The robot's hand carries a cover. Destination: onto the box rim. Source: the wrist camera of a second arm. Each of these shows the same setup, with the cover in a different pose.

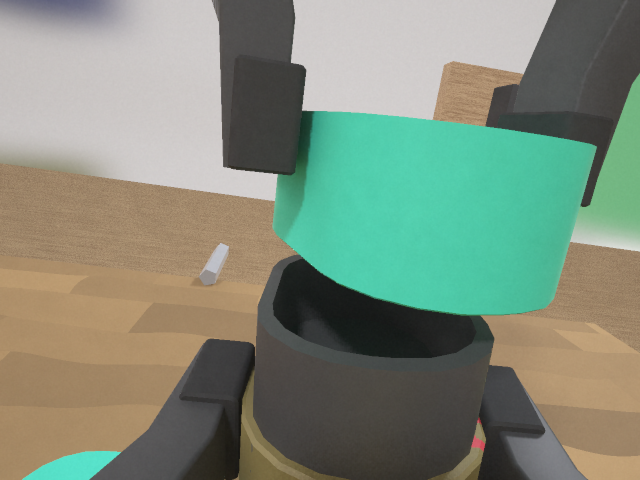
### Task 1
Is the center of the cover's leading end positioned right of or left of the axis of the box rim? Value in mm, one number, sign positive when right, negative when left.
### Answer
3.9
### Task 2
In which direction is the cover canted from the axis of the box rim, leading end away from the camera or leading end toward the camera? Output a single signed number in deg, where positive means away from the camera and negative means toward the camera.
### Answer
0
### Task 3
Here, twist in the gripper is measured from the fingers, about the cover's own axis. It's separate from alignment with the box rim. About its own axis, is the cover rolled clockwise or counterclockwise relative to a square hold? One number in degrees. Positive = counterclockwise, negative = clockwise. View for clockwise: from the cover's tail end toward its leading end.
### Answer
11
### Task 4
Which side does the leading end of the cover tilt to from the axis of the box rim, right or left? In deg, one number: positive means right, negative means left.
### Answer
-2
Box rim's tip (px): (367, 292)
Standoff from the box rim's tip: 6.9 mm

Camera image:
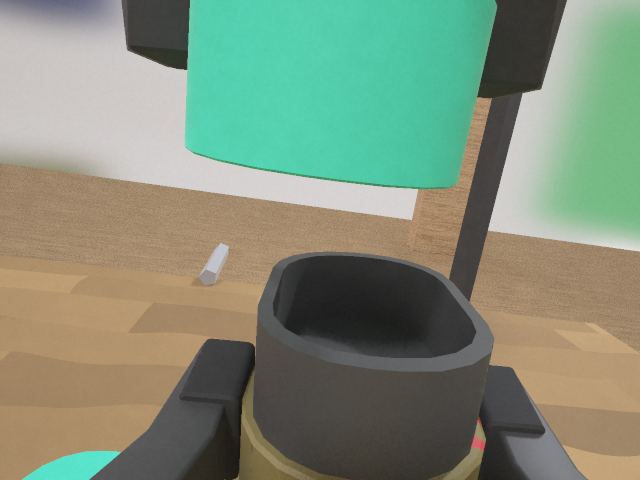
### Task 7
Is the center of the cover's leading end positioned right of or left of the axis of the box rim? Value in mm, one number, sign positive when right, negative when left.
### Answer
-10.3
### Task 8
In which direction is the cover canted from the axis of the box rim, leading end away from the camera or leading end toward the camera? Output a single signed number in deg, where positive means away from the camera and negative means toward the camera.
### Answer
2
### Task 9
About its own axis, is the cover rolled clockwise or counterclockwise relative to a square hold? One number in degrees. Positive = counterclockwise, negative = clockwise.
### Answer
0
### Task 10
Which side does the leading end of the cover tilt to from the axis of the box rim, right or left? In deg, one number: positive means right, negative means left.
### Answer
-3
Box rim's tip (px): (367, 292)
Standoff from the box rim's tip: 23.3 mm

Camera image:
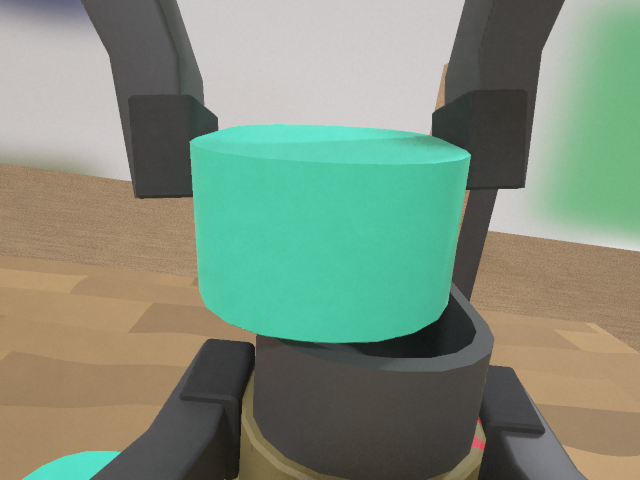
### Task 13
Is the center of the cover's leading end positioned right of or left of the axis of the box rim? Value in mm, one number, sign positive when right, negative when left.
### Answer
-8.3
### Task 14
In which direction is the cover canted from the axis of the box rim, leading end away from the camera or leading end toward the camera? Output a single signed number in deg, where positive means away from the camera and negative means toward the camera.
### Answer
5
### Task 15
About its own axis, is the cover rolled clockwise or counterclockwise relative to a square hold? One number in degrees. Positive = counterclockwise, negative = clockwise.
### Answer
-5
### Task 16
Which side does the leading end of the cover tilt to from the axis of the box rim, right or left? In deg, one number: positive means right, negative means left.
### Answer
2
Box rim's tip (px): (367, 292)
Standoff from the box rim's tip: 4.0 mm

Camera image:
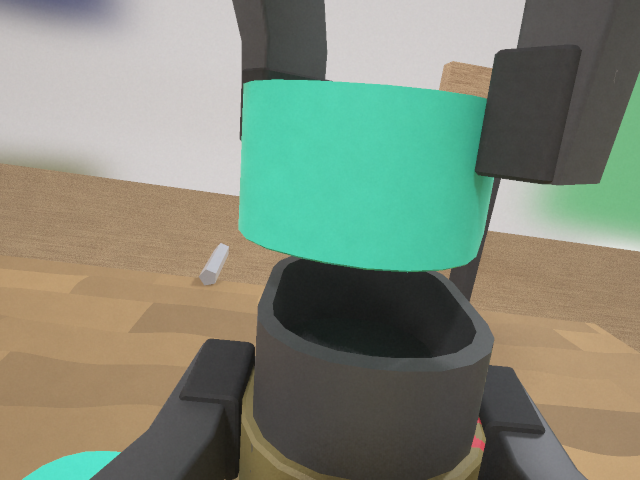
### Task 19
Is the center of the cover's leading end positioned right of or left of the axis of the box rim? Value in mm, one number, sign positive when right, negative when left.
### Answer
-0.7
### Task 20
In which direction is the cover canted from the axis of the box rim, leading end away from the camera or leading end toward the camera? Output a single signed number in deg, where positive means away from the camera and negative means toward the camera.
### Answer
0
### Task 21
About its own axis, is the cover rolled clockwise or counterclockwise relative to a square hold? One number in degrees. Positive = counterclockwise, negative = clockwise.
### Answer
24
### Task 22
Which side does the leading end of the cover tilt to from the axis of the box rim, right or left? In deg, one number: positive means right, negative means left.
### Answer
0
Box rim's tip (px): (367, 292)
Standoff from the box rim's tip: 10.6 mm

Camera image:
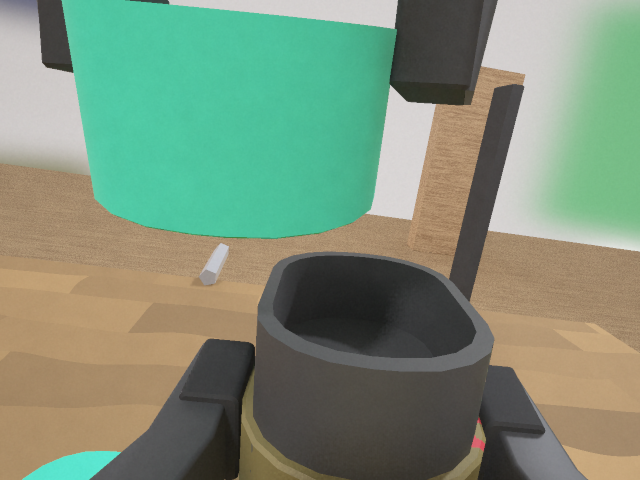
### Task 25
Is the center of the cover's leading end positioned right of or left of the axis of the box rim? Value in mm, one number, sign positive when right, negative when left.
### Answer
-22.0
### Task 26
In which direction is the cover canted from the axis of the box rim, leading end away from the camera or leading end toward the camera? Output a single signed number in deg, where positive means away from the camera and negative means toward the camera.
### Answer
12
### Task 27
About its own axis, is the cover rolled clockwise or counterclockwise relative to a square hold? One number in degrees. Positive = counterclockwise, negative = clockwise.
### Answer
16
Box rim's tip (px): (367, 292)
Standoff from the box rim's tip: 20.6 mm

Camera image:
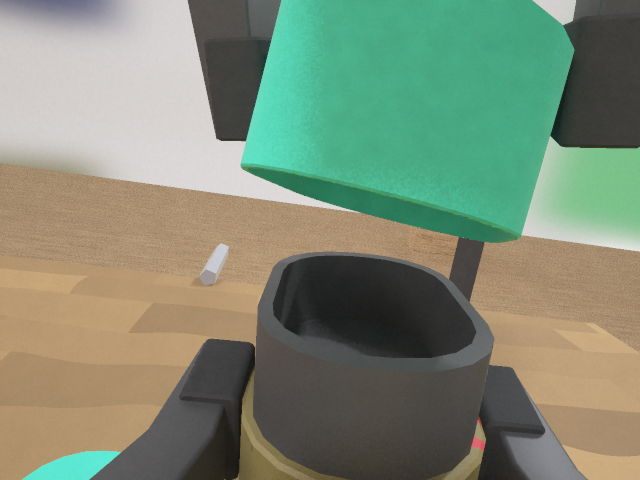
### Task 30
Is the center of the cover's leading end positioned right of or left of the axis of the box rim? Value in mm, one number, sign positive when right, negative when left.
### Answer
1.0
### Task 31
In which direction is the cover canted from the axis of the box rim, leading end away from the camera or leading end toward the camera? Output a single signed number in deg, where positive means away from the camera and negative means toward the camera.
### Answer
-13
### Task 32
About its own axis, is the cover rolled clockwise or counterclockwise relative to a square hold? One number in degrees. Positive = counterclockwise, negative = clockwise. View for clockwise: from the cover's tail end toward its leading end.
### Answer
2
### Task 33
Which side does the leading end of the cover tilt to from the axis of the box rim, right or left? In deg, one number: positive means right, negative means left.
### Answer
-8
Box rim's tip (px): (367, 292)
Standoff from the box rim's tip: 15.7 mm

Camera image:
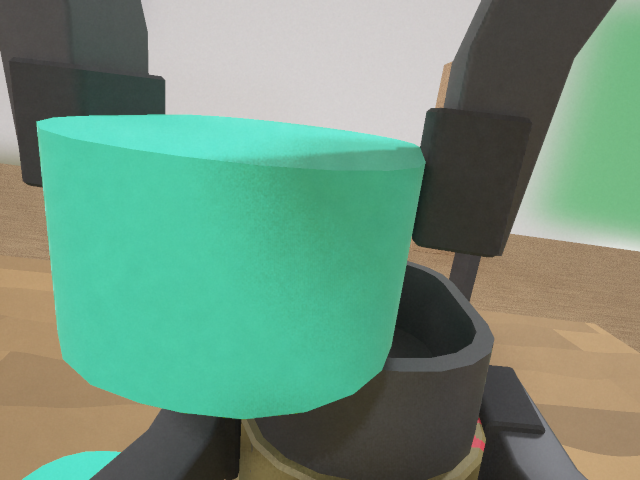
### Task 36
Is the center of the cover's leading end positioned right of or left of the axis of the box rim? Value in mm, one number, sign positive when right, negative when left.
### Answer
-17.8
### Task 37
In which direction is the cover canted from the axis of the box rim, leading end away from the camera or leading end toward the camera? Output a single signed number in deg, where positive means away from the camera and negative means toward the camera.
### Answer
4
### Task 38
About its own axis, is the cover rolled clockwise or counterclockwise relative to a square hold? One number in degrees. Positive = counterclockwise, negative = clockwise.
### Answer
-1
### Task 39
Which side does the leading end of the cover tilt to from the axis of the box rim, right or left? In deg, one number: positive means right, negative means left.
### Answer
-2
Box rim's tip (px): (367, 292)
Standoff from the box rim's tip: 4.0 mm

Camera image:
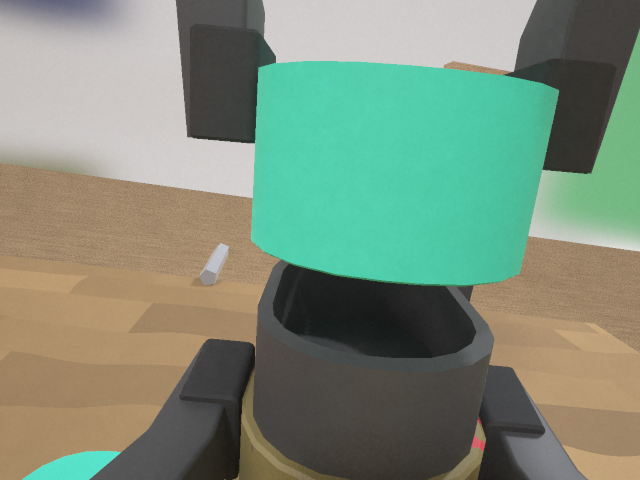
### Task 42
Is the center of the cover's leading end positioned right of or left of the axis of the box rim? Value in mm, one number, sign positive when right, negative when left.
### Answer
0.0
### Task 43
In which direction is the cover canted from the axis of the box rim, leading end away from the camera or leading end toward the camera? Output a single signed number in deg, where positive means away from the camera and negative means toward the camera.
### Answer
0
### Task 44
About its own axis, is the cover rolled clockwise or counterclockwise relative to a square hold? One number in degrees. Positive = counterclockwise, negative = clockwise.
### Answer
0
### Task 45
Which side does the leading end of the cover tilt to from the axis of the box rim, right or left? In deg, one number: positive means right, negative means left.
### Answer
0
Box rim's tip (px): (367, 292)
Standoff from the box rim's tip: 11.8 mm
